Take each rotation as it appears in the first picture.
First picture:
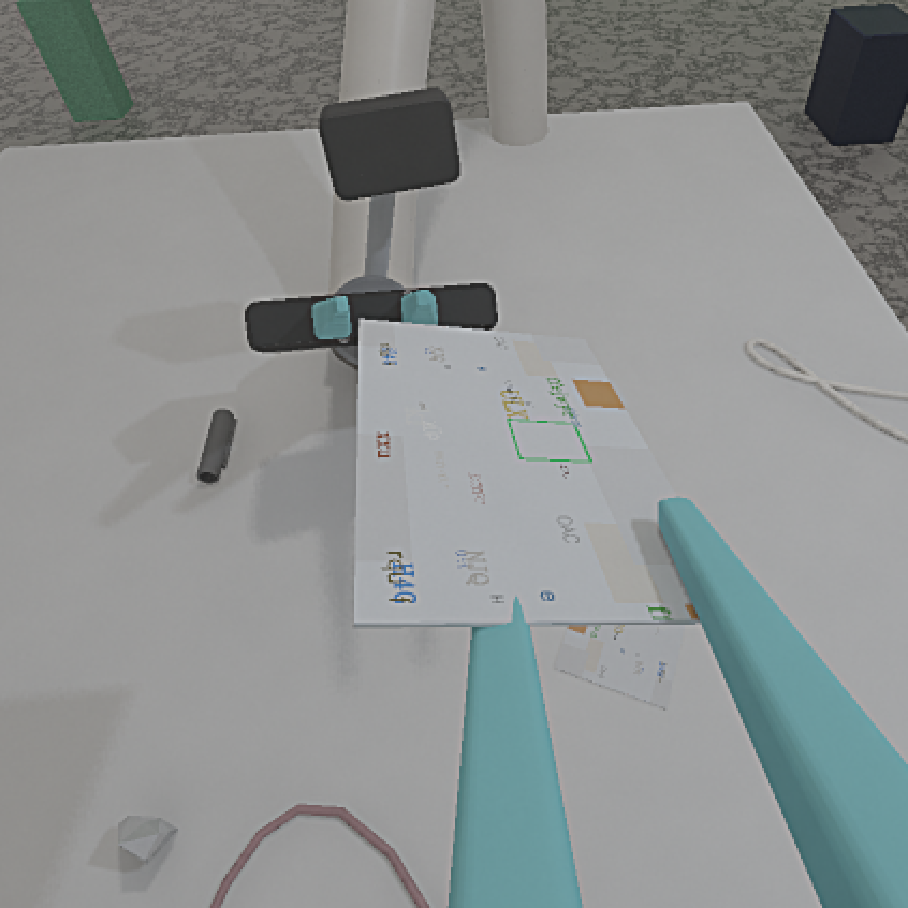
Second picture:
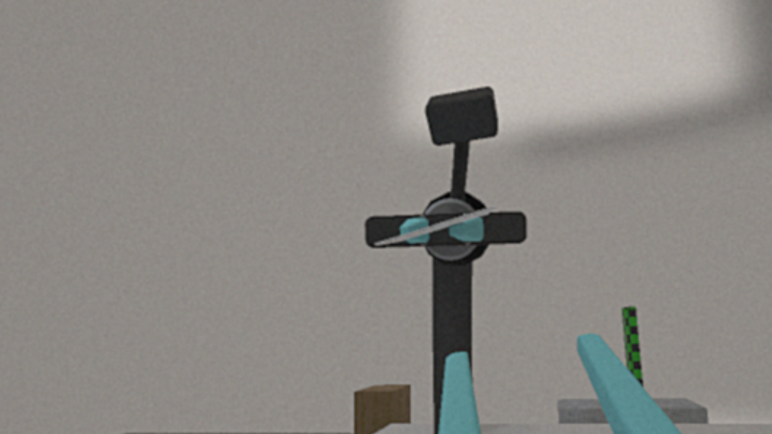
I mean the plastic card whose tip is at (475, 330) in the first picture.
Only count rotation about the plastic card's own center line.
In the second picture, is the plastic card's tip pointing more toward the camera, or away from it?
toward
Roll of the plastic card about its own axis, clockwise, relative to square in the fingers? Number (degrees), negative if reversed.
15
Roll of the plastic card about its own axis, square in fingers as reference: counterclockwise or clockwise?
clockwise
